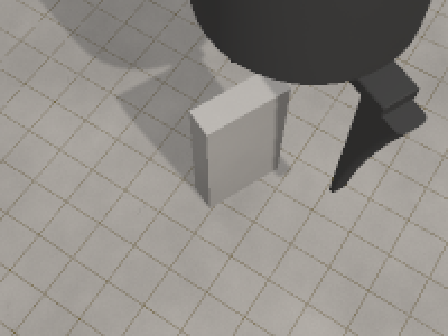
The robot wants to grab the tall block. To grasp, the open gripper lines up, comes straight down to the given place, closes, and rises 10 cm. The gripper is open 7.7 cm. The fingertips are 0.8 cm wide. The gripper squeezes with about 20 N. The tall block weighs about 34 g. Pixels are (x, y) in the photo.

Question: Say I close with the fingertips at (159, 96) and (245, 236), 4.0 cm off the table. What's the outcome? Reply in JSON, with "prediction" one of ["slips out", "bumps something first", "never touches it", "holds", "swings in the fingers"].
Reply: {"prediction": "holds"}
